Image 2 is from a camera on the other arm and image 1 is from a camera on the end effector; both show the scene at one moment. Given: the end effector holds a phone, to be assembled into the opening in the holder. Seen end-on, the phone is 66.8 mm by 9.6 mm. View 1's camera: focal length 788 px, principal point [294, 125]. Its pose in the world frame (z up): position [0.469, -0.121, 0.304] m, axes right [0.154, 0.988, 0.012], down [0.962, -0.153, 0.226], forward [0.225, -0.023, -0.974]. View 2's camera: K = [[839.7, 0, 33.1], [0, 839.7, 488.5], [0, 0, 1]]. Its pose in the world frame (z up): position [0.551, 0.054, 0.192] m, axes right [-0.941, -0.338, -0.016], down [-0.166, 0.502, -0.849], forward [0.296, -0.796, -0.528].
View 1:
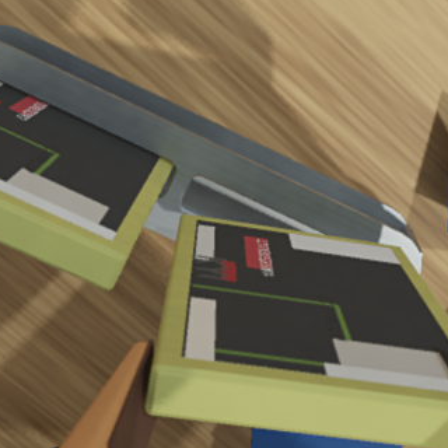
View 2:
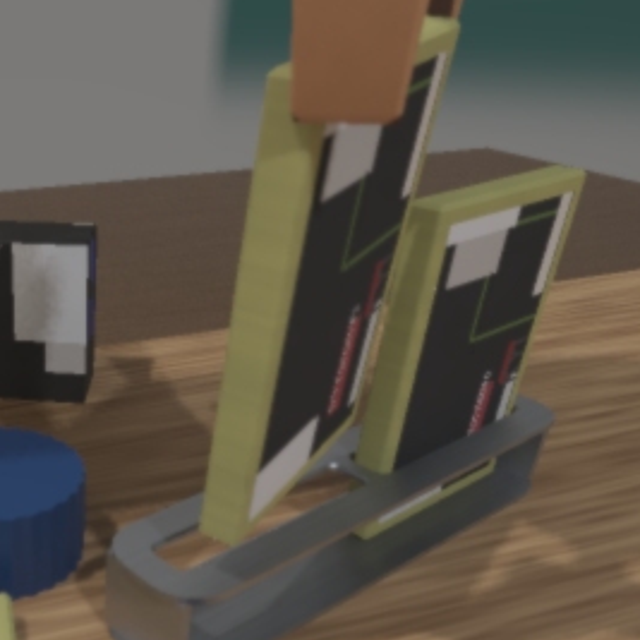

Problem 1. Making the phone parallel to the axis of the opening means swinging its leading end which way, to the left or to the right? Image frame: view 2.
right
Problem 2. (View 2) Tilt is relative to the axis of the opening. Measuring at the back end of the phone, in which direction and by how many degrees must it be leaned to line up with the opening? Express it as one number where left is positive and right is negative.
+2°
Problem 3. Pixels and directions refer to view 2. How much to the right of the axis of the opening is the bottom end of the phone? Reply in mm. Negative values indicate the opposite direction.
+2.4
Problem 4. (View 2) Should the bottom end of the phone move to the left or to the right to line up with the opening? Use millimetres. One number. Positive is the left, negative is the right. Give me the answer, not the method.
+2.4
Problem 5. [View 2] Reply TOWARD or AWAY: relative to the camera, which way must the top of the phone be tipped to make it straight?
AWAY
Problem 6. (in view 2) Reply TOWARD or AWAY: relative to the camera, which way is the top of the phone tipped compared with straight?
TOWARD
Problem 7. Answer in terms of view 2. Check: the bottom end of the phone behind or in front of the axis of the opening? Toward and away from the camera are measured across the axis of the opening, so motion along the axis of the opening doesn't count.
in front
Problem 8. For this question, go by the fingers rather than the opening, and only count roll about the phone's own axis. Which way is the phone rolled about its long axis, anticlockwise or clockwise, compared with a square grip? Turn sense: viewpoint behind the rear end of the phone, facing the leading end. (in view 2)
clockwise
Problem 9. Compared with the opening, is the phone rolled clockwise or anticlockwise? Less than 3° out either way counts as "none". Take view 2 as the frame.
anticlockwise
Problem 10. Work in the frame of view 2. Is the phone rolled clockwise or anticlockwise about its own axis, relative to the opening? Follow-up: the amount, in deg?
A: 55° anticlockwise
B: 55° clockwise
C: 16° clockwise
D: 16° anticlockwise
D
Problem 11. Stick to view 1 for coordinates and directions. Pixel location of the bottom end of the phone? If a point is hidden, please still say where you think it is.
[290, 244]
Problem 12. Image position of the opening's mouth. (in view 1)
[286, 237]
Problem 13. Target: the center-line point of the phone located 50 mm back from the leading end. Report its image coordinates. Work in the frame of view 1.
[308, 312]
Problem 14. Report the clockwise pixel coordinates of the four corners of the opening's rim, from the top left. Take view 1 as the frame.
[194, 174], [392, 267], [374, 298], [178, 206]
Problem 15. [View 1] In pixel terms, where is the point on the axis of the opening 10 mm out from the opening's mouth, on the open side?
[286, 249]
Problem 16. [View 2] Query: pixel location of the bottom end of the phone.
[282, 474]
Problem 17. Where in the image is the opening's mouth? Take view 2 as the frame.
[265, 512]
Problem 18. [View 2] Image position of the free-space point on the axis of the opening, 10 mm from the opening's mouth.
[271, 478]
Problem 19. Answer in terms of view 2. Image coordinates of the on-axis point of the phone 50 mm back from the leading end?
[323, 282]
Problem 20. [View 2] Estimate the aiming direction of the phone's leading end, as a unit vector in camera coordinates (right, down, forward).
[0.00, 0.80, 0.61]
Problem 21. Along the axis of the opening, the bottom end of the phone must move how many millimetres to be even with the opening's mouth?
12.8 mm
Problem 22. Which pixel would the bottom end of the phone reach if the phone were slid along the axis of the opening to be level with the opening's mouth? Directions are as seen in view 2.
[275, 517]
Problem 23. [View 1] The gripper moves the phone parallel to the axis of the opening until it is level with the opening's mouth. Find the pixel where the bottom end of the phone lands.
[290, 229]
